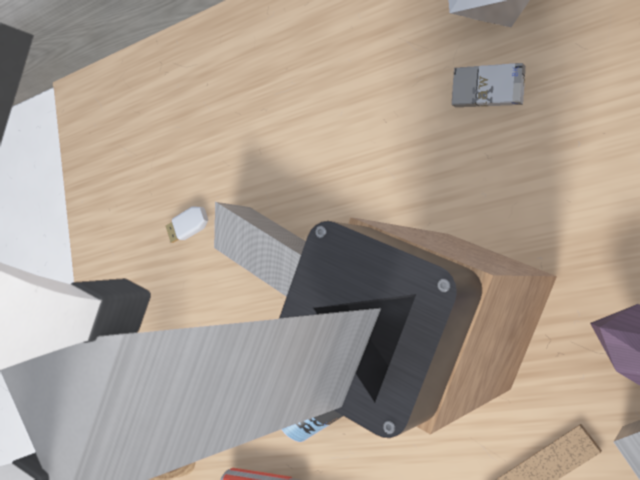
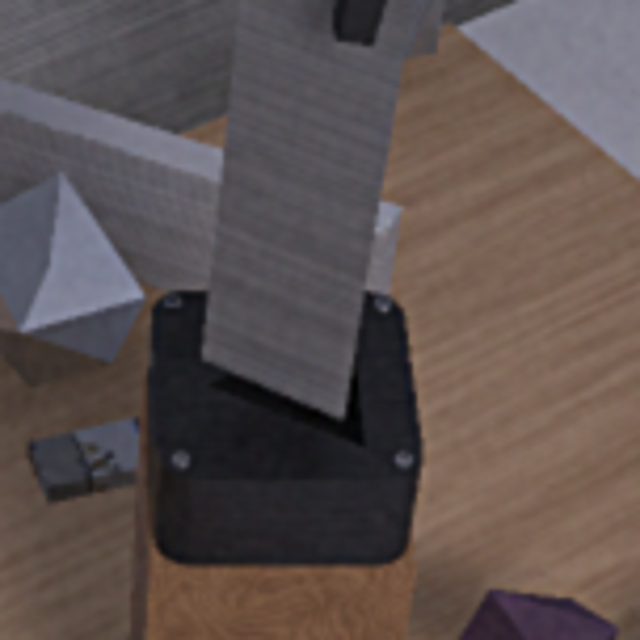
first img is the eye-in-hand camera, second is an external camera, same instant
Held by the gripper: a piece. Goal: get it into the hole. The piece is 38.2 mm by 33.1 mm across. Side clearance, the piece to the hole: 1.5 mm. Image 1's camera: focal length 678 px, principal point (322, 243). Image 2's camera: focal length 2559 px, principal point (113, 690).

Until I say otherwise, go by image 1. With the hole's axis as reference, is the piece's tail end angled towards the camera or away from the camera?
Towards

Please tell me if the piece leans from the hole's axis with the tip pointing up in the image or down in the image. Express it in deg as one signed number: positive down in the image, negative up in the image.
0

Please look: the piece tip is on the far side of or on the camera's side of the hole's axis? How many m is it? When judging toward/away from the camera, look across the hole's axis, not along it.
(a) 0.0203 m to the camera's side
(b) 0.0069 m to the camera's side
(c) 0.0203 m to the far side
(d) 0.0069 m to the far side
d

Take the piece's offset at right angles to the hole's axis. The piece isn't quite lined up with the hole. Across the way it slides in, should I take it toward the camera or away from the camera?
toward
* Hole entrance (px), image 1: (366, 334)
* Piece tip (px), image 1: (335, 344)
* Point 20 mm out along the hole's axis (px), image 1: (341, 339)
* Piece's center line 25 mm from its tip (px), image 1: (300, 350)
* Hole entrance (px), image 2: (307, 384)
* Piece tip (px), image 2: (292, 362)
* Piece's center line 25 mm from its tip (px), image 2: (304, 283)
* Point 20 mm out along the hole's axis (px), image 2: (314, 324)
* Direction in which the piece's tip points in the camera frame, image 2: [-0.05, 0.64, 0.77]
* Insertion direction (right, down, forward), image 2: [-0.03, 0.63, 0.78]
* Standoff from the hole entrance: 0.0124 m
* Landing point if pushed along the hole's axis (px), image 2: (288, 399)
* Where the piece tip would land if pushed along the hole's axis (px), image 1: (350, 341)

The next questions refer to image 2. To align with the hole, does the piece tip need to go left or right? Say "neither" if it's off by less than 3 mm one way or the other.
Right

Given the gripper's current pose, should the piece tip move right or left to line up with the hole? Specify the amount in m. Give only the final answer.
0.0041 m right

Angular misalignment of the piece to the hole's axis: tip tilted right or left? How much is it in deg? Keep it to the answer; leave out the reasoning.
1 degree left
